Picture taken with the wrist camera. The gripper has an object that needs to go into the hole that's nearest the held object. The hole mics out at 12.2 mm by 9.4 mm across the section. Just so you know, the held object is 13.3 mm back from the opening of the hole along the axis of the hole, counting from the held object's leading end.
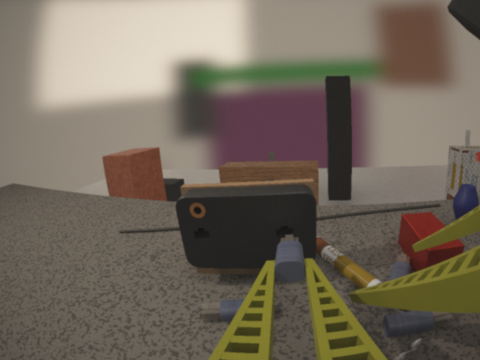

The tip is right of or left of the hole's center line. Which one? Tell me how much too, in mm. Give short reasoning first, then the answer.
Tip at x=289, y=242, hole at x=284, y=233
Gap along the axis ≈ 13.3 mm
Pushed straight in, it lands at x=288, y=233
Its miss has a component of 4.0 px right
Scale that way ≈ 1.37 px/mm
Offset = 4.0 / 1.37 = 2.9 mm
So: 2.9 mm right

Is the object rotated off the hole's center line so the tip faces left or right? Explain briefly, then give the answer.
Tip at x=289, y=242
30 mm back along its center line: x=289, y=259
If it were straight, that would be at x=292, y=267
The difference has a component of 2.2 px left
At about 1.76 px/mm, that's 2.2 / 1.76 = 1.2 mm
Its back end leans asin(1.2 / 30) = 2° that way, so its tip points right
So: right

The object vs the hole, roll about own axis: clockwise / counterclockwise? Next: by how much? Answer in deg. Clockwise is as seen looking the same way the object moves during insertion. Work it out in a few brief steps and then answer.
Across its tip, its midline runs from x=281, y=242 to x=298, y=241
Matched to the hole, that would run from x=281, y=242 to x=298, y=241
So it's rolled about 0°
So: 0 deg

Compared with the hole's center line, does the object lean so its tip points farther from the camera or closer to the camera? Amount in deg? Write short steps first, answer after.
If it were straight, the object would be seen about 30° from end-on
It's seen about 19° from end-on
Its back end leans 30 - 19 = 11° closer to the camera, so its tip points farther from the camera
So: 11 deg farther

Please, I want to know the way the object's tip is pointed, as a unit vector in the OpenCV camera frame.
[0.03, 0.00, 1.00]
